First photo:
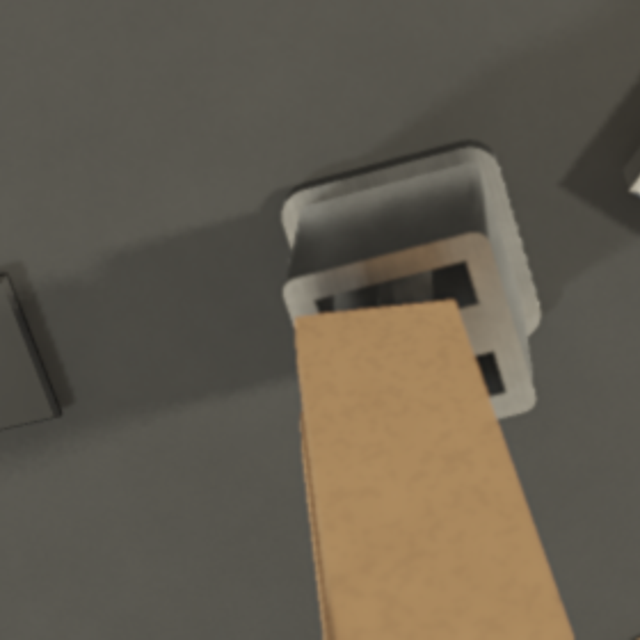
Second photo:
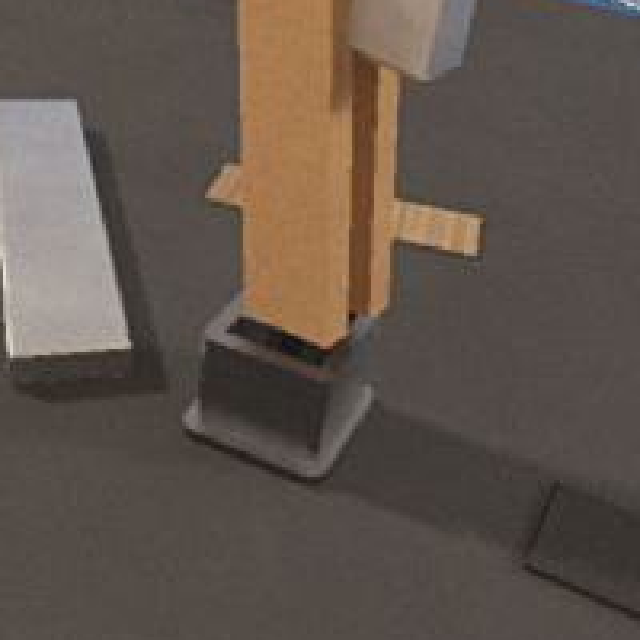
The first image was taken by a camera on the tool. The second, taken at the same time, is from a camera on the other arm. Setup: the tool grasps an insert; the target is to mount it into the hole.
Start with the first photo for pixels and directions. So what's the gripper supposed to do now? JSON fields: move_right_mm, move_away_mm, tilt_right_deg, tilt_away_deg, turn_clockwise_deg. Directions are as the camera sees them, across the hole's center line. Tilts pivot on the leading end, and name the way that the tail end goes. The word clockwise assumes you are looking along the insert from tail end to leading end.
{"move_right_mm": 3.5, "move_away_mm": -1.4, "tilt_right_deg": -9, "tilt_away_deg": 0, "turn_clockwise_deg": -15}
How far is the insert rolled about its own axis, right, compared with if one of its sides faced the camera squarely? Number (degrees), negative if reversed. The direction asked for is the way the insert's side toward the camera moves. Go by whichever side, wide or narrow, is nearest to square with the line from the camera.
9
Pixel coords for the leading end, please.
(377, 377)
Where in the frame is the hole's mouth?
(411, 347)
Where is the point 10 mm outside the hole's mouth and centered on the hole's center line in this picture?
(410, 399)
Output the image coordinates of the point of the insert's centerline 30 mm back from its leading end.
(421, 572)
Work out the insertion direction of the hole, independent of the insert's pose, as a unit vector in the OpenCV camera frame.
[-0.03, -0.31, 0.95]
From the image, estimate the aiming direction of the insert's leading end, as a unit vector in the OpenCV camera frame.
[-0.19, -0.31, 0.93]
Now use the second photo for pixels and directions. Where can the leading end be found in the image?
(317, 309)
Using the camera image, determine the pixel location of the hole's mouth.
(293, 322)
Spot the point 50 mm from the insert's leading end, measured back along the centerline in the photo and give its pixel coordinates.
(321, 9)
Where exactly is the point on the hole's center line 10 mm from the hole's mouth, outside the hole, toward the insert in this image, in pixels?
(300, 273)
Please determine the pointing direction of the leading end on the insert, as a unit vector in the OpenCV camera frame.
[-0.04, 0.90, 0.43]
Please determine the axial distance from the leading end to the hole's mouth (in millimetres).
4.1 mm
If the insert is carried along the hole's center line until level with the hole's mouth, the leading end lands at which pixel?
(314, 329)
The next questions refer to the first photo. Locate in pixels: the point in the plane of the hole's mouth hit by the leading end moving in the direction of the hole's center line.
(379, 357)
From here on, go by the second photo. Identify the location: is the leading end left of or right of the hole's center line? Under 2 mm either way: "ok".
Right
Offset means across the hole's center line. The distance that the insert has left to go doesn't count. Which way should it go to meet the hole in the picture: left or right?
Left
